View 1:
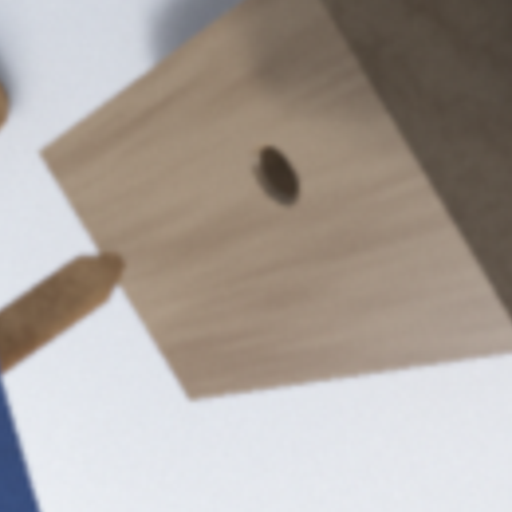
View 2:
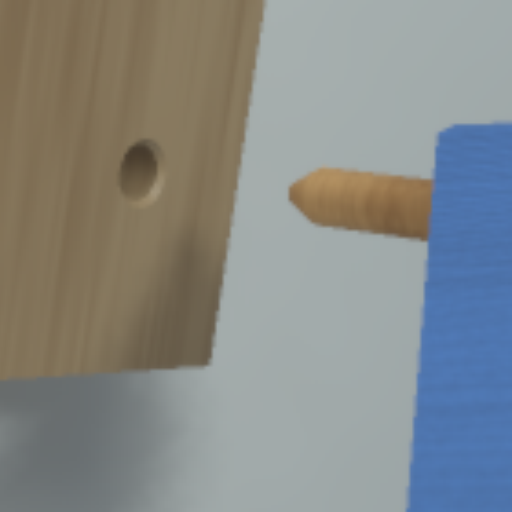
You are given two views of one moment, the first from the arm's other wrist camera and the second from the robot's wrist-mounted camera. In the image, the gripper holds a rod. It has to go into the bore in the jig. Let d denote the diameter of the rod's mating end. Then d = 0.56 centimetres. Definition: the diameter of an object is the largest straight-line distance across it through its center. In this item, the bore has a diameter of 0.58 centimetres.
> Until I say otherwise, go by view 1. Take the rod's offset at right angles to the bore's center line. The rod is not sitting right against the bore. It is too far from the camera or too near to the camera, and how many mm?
Too far from the camera, by 1 mm.
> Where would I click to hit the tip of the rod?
(119, 260)
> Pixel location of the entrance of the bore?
(274, 174)
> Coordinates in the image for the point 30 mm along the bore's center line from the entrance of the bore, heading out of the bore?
(30, 330)
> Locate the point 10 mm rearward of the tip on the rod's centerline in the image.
(38, 316)
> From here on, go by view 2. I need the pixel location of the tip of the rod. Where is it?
(294, 192)
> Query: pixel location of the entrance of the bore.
(143, 173)
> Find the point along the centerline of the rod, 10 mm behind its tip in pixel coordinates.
(378, 203)
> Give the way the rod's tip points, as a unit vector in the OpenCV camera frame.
[-0.81, -0.13, 0.57]
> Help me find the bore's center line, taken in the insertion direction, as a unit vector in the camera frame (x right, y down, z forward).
[-0.83, -0.17, 0.53]
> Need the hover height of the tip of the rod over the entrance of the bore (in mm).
18
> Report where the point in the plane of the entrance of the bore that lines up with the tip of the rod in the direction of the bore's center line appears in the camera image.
(151, 165)
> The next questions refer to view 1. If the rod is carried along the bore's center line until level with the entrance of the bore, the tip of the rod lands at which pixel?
(264, 167)
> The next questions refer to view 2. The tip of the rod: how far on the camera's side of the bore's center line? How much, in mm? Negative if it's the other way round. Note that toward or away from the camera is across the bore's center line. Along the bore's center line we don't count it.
-1
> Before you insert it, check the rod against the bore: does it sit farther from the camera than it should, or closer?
Farther
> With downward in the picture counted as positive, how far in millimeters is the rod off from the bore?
-1 mm
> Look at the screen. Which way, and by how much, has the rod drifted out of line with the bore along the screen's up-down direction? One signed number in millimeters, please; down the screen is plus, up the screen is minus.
-1 mm
